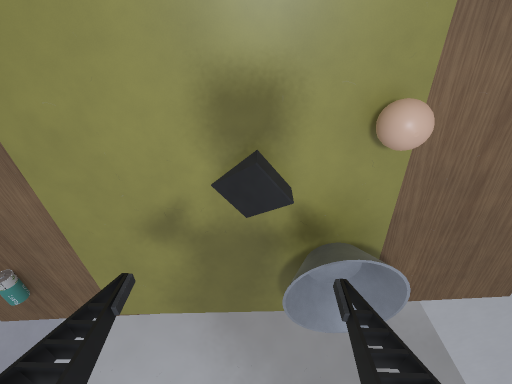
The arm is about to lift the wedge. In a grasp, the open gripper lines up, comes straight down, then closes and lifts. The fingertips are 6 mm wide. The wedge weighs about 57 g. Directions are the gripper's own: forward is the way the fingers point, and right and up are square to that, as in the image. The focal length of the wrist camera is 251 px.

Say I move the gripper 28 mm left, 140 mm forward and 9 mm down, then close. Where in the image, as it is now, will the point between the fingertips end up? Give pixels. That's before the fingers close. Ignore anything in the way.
(218, 159)

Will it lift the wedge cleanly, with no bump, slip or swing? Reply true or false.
false

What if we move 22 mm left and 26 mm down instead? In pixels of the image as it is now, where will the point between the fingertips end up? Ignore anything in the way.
(193, 309)

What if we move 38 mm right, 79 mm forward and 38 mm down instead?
(290, 228)
